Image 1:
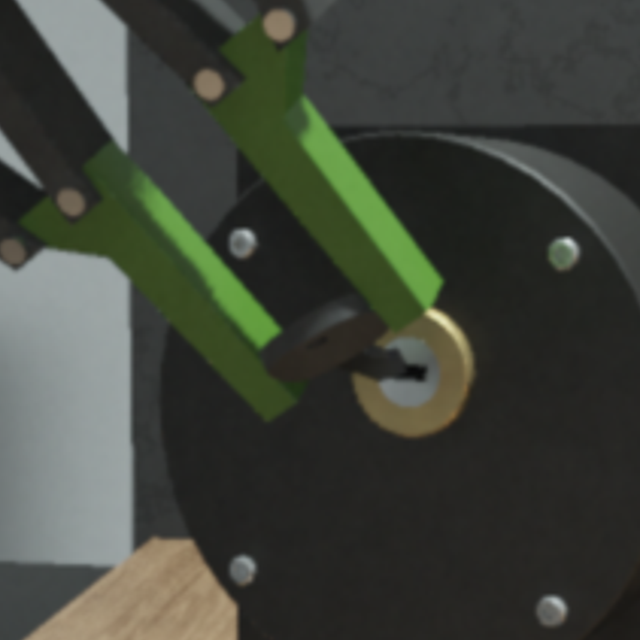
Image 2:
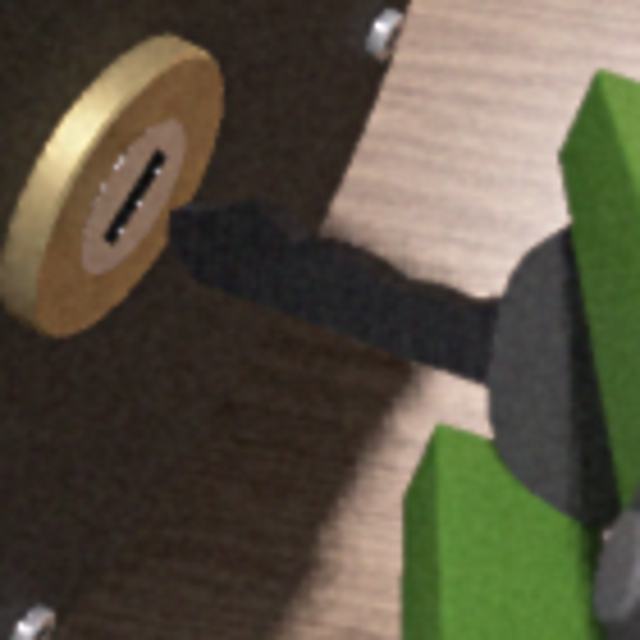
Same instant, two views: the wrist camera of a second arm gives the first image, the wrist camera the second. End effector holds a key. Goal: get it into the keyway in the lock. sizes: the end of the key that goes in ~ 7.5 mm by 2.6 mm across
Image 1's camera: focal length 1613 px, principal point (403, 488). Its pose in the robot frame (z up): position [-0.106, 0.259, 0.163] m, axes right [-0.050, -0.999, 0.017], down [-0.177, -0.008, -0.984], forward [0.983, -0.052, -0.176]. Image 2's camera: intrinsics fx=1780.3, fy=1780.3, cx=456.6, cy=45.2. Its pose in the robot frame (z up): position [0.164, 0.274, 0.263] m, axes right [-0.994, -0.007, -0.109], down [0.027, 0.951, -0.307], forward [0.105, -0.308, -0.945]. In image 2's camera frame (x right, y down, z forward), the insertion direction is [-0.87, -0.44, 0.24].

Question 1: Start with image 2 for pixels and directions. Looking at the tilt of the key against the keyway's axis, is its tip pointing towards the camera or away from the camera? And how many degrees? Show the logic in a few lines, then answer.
If it were straight, the key would be seen about 71° from end-on
It's seen about 59° from end-on
Its rear end leans 71 - 59 = 12° towards the camera, so its tip points away from the camera
Final answer: 12 degrees away
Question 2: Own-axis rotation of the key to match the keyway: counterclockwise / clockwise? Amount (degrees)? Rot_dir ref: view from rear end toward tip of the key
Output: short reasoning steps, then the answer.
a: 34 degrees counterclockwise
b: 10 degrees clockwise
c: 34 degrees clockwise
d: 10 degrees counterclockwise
Across its tip, its midline runs from (176, 233) to (179, 206)
Matched to the keyway, that would run from (171, 232) to (183, 206)
So it's rolled about 34° counterclockwise
Final answer: c
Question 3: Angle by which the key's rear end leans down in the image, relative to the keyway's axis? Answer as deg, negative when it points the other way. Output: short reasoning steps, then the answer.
Tip at (177, 219)
30 mm back along its center line: (526, 342)
If it were straight, that would be at (518, 410)
The difference has a component of 61.6 px up in the image
At about 14.14 px/mm, that's 61.6 / 14.14 = 4.4 mm
Its rear end leans asin(4.4 / 30) = 8° that way, so its tip points down in the image
Final answer: -8
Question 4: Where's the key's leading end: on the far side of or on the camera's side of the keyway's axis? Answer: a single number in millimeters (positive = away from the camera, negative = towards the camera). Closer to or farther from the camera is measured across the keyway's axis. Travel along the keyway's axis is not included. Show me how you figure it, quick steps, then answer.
Image 2: tip at (177, 219), keyway at (134, 196)
Image 1: tip at (398, 368), keyway at (408, 372)
Let g be the gap along the axis, d the offset away from image 2's camera, and s the offset downward in image 2
s ≈ -0.1 mm
In image 2 it looks 3.7 mm out along the axis: 0.94 g + 0.35 d = 3.7
In image 1 it looks -1.1 mm across the axis (down is positive): 0.98 d - 0.17 s = -1.1
Solving: g = 4.4 mm, d = -1.1 mm
Final answer: -1.1
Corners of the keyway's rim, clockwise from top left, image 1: (389, 362), (427, 365), (426, 382), (389, 379)
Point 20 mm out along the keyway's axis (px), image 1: (359, 382)
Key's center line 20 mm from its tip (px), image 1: (363, 354)
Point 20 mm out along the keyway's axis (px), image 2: (352, 318)
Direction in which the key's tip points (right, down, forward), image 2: [-0.88, -0.25, 0.41]
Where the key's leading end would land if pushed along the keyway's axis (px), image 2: (130, 193)
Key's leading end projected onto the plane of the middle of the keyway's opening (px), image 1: (408, 366)
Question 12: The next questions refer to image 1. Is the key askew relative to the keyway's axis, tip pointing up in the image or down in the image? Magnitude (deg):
10 degrees down
